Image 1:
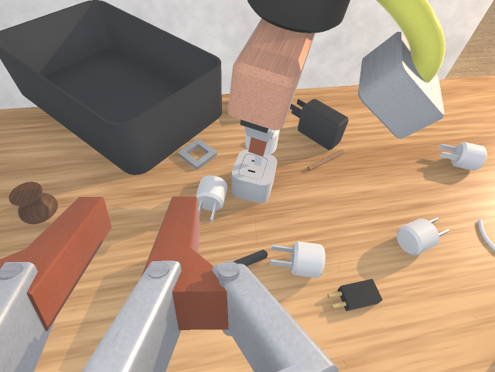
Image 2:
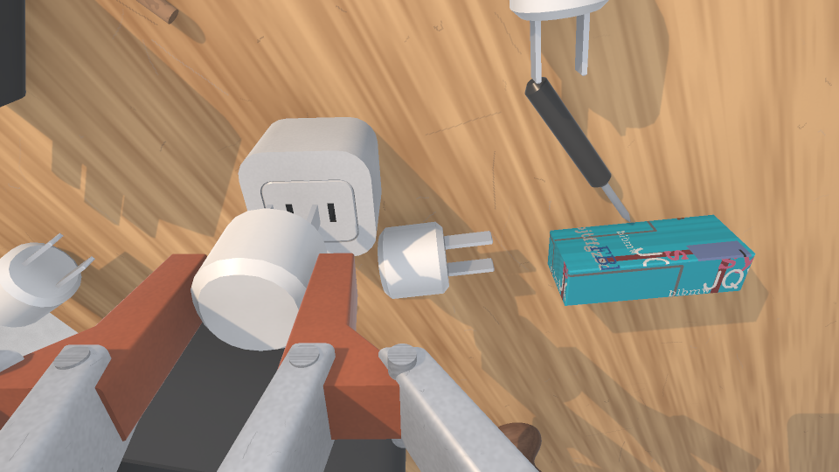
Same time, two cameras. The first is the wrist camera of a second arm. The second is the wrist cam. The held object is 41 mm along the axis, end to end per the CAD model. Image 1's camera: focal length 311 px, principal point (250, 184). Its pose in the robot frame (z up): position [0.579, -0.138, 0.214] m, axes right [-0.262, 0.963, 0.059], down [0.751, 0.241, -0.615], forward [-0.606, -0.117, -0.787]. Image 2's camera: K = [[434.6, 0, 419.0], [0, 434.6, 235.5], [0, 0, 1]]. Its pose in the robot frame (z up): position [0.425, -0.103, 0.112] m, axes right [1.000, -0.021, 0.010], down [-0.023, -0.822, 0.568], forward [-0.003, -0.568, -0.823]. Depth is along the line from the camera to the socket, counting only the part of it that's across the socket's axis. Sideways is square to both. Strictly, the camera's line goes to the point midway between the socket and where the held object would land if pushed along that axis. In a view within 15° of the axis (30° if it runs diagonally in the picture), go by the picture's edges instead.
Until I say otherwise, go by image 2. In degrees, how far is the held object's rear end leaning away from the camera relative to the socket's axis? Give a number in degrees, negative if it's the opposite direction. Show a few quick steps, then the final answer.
Tip at (294, 213)
30 mm back along its center line: (265, 281)
If it were straight, that would be at (265, 281)
The difference has a component of 0.0 px nearer to the camera
At about 3.18 px/mm, that's 0.0 / 3.18 = 0.0 mm
Its rear end leans asin(0.0 / 30) = 0° that way
Answer: 0

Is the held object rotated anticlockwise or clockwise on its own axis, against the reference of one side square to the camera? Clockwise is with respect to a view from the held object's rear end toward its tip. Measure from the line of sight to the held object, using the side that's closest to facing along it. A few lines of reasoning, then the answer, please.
Across its tip, its midline runs from (269, 213) to (319, 213)
Square to the camera, that would run from (270, 203) to (318, 222)
So it's rolled about 28° anticlockwise
Answer: Anticlockwise

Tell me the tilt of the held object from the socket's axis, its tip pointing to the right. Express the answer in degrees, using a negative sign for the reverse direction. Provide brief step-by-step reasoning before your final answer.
Tip at (294, 213)
30 mm back along its center line: (265, 281)
If it were straight, that would be at (265, 281)
The difference has a component of 0.0 px to the right
At about 4.51 px/mm, that's 0.0 / 4.51 = 0.0 mm
Its rear end leans asin(0.0 / 30) = 0° that way
Answer: 0

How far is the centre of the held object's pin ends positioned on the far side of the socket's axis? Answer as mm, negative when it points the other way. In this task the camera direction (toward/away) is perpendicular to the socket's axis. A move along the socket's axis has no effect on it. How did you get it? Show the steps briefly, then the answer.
Image 2: tip at (294, 213), socket at (311, 213)
Image 1: tip at (259, 160), socket at (253, 166)
Let g be the gap along the axis, d the offset away from image 2's camera, and s the offset to the right in image 2
s ≈ -4.4 mm
In image 2 it looks 1.7 mm out along the axis: 0.56 g + 0.83 d + 0.02 s = 1.7
In image 1 it looks 4.9 mm across the axis (right is positive): -0.79 d - 0.61 s = 4.9
Solving: g = 7.4 mm, d = -2.8 mm
Answer: -2.8
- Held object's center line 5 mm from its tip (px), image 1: (259, 156)
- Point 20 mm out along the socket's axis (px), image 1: (254, 151)
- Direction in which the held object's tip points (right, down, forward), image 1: [-0.06, 0.61, 0.79]
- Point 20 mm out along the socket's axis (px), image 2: (296, 252)
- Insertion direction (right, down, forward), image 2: [-0.01, -0.57, 0.82]
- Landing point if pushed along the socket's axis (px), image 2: (300, 200)
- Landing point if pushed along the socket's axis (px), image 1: (258, 165)
